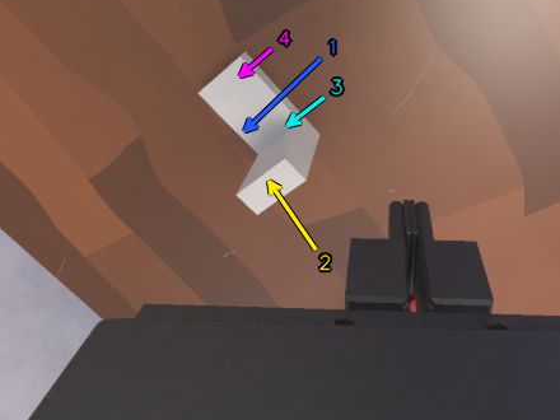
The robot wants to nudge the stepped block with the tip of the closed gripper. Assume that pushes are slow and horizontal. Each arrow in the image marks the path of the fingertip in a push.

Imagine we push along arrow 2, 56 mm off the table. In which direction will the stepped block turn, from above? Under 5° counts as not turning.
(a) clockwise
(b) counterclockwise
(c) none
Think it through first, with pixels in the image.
The push goes from [315, 248] to [269, 182].
In the image, it goes mostly up.
The center of mass is at [270, 141]. Projected to the push's height, it's at [258, 164].
The push's line passes through the center of mass.
Pushing up, through the center of mass, slides it with almost no turn.
Answer: c
